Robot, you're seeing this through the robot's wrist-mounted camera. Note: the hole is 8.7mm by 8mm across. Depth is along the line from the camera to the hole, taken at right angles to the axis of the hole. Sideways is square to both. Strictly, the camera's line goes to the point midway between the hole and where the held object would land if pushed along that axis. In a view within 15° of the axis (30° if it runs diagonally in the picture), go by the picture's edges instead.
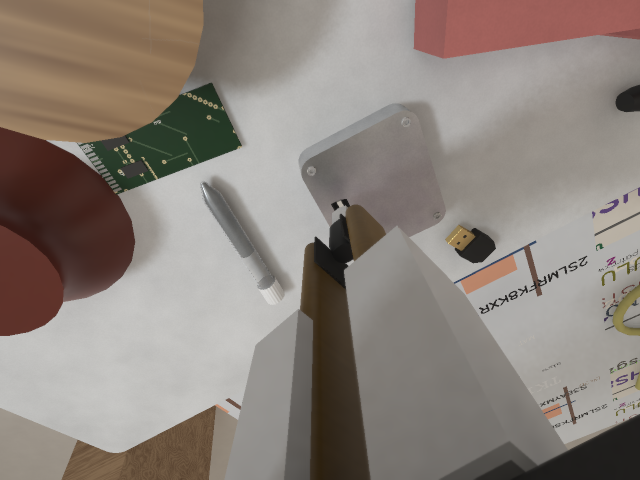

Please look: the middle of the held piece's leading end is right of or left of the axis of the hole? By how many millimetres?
left, 0.2 mm
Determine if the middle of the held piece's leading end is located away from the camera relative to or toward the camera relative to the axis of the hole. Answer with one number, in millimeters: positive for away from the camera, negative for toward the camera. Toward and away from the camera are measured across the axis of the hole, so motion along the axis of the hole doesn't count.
-3.6
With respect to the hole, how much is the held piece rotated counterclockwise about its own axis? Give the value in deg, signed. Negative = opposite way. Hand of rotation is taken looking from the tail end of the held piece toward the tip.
18
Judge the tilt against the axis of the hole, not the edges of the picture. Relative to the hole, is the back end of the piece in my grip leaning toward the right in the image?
No
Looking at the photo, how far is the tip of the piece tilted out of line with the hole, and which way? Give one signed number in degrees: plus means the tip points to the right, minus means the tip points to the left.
10°
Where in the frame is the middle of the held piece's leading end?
(343, 213)
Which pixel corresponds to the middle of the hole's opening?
(341, 207)
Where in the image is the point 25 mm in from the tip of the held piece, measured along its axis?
(345, 246)
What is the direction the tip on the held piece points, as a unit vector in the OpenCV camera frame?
[0.03, -0.59, 0.81]
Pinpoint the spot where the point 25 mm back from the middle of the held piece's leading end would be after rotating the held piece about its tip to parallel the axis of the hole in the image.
(356, 244)
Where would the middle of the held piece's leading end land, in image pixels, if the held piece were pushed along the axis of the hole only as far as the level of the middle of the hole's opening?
(338, 201)
